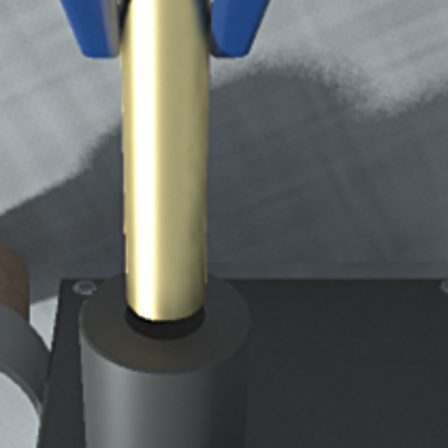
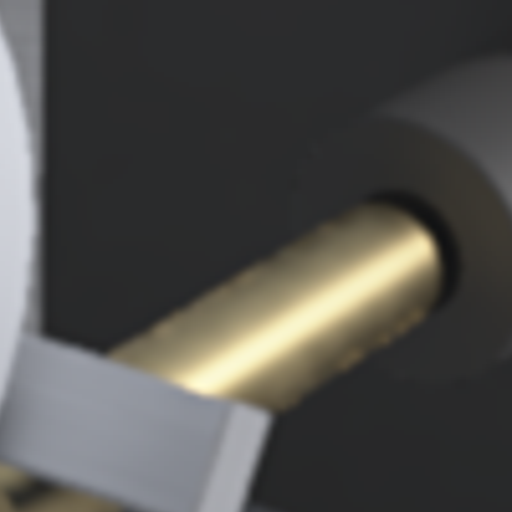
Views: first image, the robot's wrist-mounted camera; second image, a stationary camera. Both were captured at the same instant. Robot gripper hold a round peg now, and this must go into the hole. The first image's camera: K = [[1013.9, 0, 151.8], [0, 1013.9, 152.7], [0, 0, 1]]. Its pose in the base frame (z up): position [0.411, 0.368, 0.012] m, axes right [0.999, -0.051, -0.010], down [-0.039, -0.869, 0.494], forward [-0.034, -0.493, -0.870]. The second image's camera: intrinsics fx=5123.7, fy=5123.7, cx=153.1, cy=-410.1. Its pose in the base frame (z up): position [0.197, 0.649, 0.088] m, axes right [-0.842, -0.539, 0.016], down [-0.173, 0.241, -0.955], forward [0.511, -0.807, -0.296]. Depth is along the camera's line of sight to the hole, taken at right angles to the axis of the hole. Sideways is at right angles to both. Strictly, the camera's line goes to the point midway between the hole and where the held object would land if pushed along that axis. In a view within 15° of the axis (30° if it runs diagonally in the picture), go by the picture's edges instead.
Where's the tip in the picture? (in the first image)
(165, 295)

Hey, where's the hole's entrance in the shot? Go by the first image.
(165, 313)

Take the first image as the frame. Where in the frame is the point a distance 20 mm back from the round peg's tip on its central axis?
(165, 180)

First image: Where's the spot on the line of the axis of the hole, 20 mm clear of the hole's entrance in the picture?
(164, 202)

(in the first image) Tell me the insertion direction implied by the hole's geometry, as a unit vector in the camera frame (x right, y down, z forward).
[0.01, 0.87, 0.49]

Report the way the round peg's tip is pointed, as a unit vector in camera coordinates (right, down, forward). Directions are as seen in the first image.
[0.01, 0.87, 0.49]

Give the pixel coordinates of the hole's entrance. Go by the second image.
(405, 252)

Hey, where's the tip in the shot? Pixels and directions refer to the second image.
(383, 264)

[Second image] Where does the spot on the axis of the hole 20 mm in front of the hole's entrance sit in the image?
(285, 327)

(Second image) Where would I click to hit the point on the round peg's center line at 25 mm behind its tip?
(230, 361)

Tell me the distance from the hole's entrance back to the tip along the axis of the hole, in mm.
3.5

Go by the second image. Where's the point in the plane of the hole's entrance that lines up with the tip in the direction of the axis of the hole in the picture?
(404, 251)

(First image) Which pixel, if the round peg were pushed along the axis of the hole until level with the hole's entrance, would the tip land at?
(166, 313)

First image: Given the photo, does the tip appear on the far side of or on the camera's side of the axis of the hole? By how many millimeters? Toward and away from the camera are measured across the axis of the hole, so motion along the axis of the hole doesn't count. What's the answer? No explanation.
0.0 mm

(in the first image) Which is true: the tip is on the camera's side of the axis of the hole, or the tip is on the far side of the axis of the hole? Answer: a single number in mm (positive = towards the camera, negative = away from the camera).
0.0
